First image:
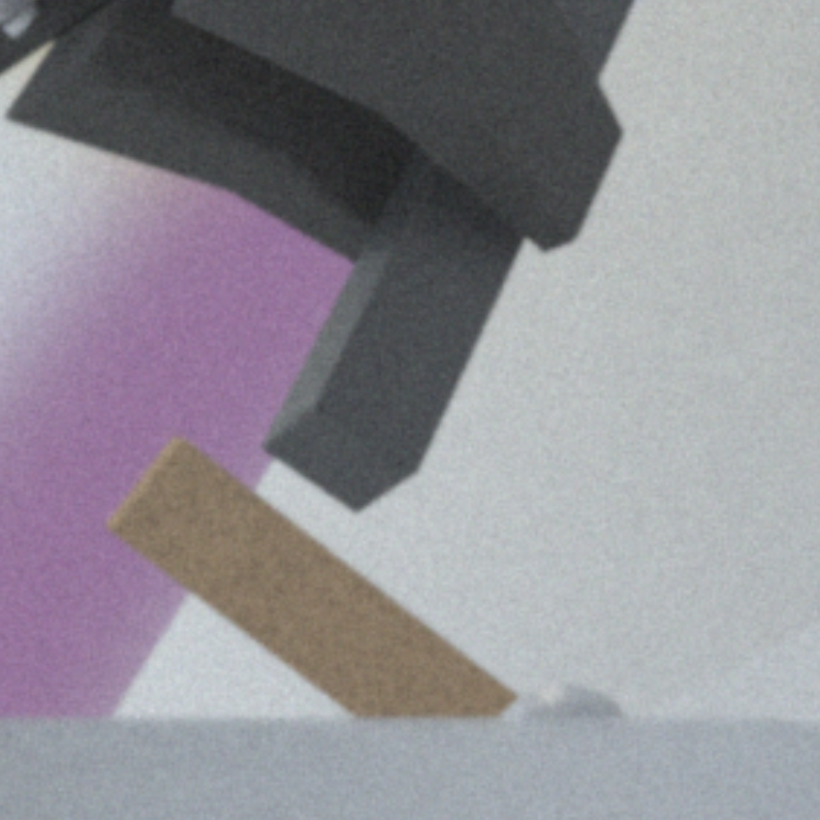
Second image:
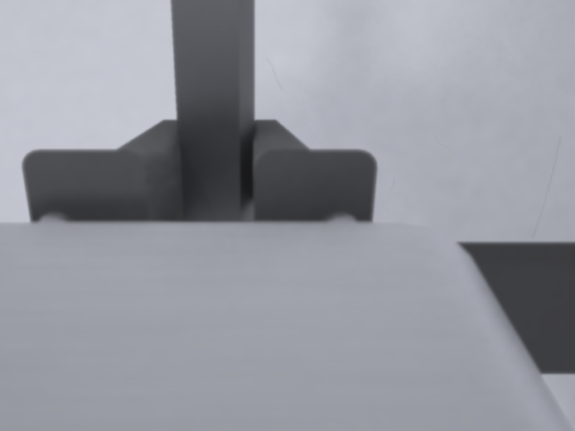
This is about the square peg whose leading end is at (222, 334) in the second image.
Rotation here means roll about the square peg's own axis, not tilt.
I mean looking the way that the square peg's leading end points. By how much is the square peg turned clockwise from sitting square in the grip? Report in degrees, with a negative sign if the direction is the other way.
13
